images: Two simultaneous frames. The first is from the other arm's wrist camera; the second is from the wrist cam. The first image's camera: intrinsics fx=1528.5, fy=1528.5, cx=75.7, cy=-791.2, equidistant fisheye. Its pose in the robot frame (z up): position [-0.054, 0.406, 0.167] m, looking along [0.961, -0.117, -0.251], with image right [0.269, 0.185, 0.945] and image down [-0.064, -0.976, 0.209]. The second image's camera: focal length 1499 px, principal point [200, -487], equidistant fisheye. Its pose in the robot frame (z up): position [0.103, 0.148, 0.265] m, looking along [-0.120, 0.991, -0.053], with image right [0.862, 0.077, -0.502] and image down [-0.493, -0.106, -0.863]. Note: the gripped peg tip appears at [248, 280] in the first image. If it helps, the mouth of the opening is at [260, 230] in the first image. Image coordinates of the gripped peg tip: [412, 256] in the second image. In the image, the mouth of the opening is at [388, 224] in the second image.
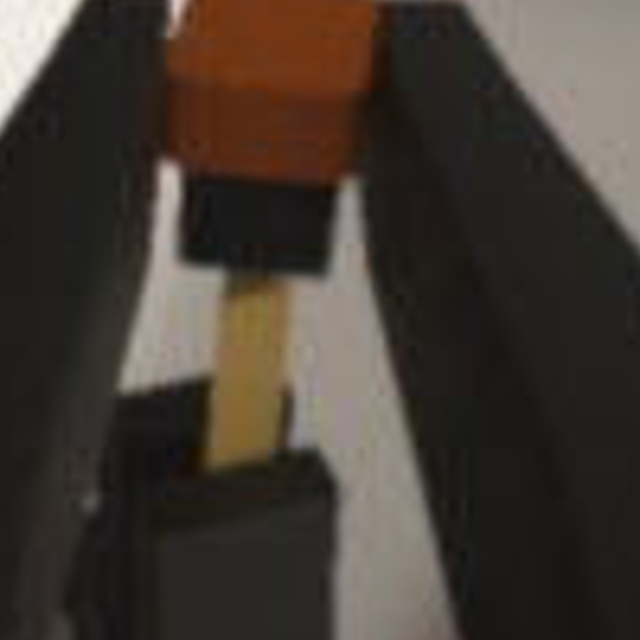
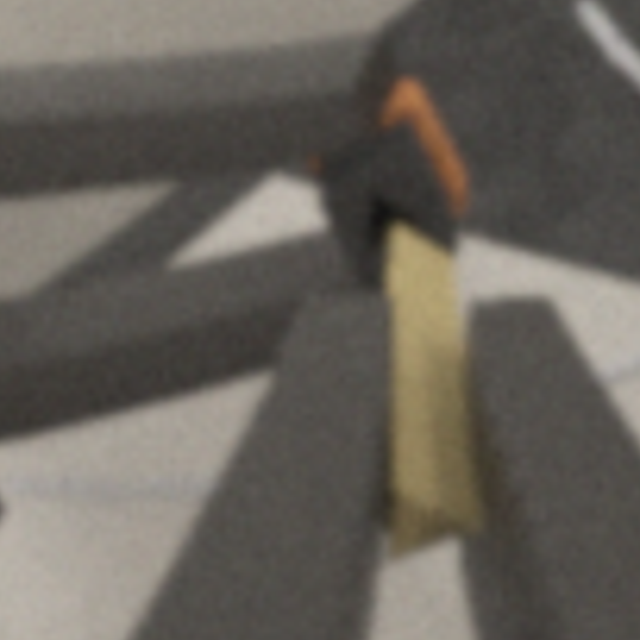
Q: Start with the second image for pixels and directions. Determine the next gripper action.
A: Shift the gripped peg 3 mm left. Then push it straight in.
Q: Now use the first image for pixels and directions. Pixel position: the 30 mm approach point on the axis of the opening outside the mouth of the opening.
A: [244, 410]
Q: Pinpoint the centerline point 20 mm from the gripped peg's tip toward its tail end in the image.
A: [238, 396]
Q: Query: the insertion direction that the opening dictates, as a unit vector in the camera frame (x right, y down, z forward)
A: [-0.01, -0.99, -0.13]
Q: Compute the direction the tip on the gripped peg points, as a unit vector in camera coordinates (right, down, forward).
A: [-0.01, -0.99, -0.12]
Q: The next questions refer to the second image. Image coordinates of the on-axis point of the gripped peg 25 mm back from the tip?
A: [415, 356]
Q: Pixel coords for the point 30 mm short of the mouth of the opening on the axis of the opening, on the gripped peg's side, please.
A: [390, 333]
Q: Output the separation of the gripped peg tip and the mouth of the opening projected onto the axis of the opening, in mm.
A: 10 mm
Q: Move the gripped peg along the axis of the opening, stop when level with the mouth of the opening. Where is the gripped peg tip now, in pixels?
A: [410, 223]
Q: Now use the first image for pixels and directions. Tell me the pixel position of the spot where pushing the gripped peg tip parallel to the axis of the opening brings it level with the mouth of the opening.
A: [253, 212]
